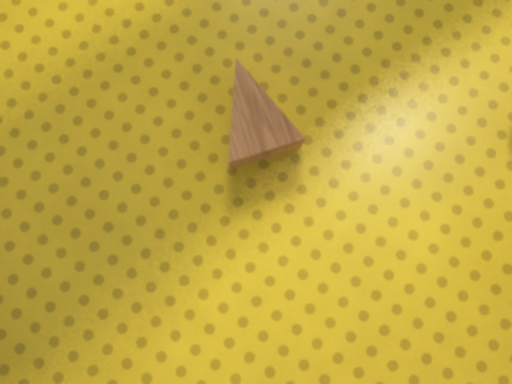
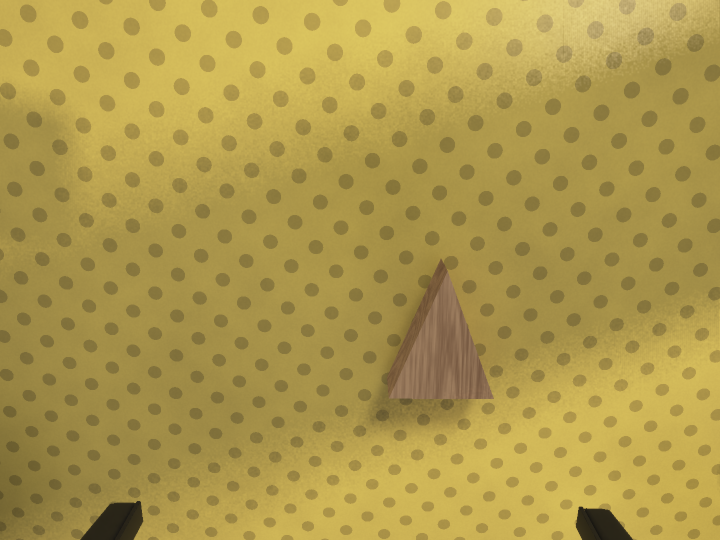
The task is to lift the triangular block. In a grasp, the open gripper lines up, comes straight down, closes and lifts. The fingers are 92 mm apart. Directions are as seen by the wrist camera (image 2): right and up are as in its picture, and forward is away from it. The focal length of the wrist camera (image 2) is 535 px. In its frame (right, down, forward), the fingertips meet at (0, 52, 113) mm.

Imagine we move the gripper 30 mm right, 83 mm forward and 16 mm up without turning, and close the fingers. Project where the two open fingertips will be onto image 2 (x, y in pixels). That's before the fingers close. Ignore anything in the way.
(316, 366) and (568, 369)

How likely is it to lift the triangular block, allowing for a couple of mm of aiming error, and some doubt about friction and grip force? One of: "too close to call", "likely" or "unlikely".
unlikely
